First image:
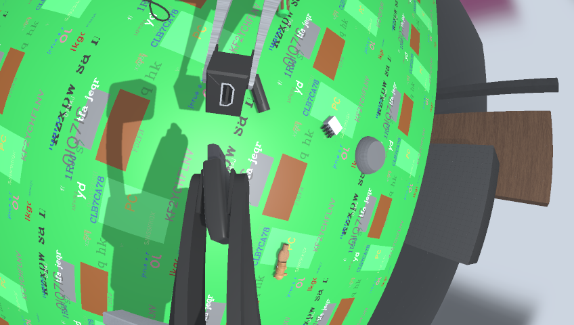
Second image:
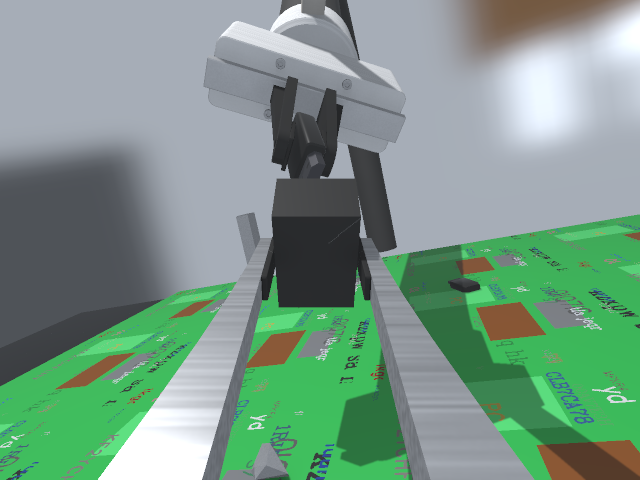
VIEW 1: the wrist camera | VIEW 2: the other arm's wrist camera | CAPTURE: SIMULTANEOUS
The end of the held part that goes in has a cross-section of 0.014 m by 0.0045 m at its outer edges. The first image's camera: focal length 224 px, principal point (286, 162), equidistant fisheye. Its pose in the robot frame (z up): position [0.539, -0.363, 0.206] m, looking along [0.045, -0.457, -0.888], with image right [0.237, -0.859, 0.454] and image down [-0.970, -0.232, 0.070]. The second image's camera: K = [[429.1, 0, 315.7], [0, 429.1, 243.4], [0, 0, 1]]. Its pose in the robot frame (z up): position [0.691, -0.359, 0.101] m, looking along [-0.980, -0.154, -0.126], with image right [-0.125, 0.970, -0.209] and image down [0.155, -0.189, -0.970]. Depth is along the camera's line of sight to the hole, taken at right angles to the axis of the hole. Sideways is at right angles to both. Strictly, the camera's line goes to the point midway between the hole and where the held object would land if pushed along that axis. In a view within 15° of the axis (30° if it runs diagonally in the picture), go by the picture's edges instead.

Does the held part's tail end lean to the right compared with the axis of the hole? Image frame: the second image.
No
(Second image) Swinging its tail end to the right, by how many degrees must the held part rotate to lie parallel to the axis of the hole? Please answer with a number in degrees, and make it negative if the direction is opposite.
+9.4
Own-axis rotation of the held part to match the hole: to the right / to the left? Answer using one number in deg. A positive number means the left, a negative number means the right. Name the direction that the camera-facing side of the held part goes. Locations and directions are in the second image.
+20.8
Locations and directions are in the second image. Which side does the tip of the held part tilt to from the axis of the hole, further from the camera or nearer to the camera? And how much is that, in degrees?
Further, 1.4°
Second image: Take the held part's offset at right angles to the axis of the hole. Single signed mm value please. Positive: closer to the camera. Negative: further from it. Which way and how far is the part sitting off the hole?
-5.4
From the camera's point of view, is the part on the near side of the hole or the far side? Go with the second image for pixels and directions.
The far side.
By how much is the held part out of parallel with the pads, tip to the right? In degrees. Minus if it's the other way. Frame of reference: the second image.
+10.4
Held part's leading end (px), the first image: (217, 151)
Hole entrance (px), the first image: (226, 95)
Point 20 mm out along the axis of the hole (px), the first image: (221, 125)
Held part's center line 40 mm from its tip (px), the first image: (224, 239)
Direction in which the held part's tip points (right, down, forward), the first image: [-0.19, -0.86, 0.47]
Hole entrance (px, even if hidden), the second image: (311, 220)
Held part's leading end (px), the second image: (312, 180)
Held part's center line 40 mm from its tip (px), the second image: (297, 130)
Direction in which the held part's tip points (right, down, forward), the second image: [0.16, 0.64, -0.75]
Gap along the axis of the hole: 31.0 mm
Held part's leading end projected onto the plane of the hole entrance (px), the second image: (311, 235)
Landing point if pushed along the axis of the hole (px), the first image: (226, 102)
